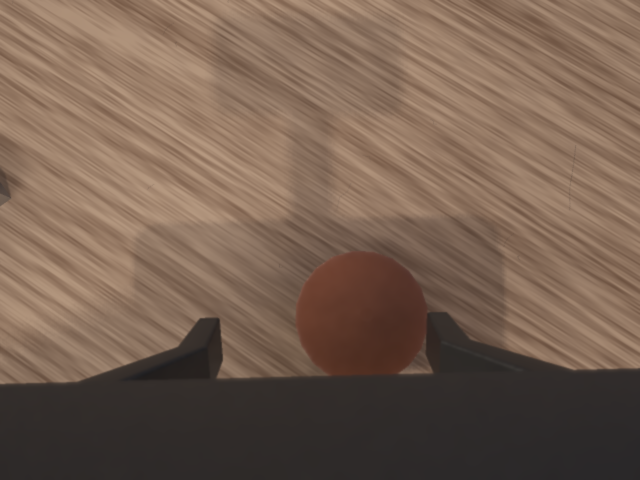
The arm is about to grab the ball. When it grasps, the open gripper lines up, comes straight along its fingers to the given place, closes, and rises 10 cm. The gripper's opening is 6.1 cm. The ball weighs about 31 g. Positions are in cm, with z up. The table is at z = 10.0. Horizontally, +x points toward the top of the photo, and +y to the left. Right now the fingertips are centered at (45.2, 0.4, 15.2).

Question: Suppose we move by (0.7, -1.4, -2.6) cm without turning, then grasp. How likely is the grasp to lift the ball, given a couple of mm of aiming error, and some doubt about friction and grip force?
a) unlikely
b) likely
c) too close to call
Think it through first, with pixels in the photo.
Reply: Open fingertips: (277, 319) and (452, 314)
Their height above the table: 2.5 cm
Way in: clear.
The fingers overlap it by 2.1 cm from their tips.
Width at the pads: 4.5 cm
Once gripped, the pads press on it about 10° from head-on.
Weight: about 31 g
Center of mass: (361, 316)
The pads can hold that.
Answer: b

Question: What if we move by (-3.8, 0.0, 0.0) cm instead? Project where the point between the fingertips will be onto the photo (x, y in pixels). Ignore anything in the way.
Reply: (324, 471)

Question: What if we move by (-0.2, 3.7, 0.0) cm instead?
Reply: (198, 345)

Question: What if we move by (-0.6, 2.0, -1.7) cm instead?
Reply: (263, 355)
